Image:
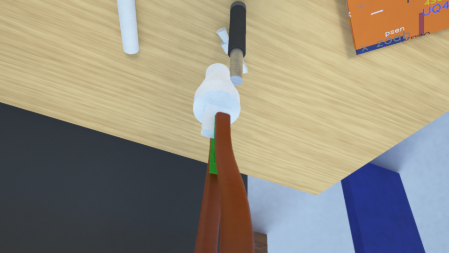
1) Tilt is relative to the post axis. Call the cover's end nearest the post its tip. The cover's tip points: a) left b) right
a
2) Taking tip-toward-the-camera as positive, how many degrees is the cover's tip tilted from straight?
-10.7 degrees
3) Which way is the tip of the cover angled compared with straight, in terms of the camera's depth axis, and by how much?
Away from the camera, 10.7°
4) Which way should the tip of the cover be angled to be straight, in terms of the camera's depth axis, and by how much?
Toward the camera, 10.7°
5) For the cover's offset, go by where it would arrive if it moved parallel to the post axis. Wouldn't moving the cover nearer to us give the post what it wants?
No
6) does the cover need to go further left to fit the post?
no
